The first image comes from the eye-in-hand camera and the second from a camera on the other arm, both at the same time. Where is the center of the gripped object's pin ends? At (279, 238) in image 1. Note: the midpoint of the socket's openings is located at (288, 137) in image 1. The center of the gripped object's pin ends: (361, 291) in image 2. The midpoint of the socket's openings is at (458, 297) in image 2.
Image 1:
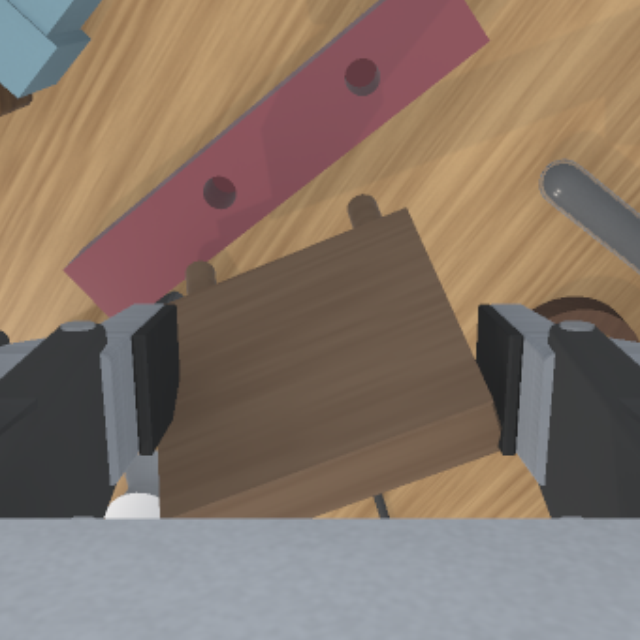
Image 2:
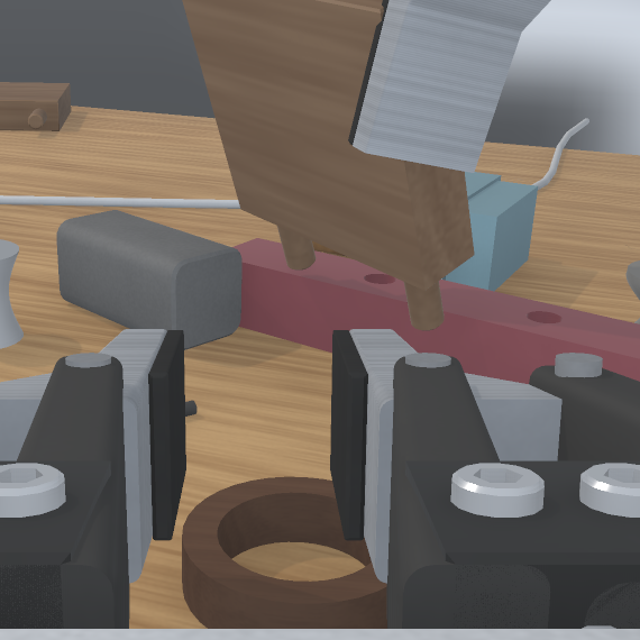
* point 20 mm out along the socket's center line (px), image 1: (283, 156)
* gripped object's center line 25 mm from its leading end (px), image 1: (296, 312)
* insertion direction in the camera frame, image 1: [0.00, -0.45, 0.90]
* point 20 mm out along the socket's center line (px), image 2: (468, 206)
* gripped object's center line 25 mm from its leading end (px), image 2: (339, 188)
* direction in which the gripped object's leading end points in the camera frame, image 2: [0.23, 0.74, 0.63]
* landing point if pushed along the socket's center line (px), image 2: (360, 300)
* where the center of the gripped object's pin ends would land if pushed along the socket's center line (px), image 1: (280, 236)

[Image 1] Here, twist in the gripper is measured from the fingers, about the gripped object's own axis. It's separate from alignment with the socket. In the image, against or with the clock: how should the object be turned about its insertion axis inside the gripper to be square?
with the clock

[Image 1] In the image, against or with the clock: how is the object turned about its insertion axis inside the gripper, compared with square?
against the clock

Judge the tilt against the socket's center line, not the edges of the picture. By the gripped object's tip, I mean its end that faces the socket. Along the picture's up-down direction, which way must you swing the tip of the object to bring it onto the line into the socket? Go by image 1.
Downward

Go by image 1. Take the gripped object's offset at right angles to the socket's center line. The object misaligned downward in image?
Yes

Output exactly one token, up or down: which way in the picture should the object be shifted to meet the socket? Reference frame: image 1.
up

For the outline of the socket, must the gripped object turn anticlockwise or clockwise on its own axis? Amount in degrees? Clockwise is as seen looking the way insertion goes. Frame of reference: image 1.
17° anticlockwise

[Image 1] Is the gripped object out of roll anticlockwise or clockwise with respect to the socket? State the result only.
clockwise

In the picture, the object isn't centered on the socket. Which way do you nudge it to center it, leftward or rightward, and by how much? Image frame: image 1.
Rightward, 2 mm

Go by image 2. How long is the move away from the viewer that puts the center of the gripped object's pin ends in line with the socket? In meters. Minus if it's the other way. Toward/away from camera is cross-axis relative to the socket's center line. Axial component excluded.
0.007
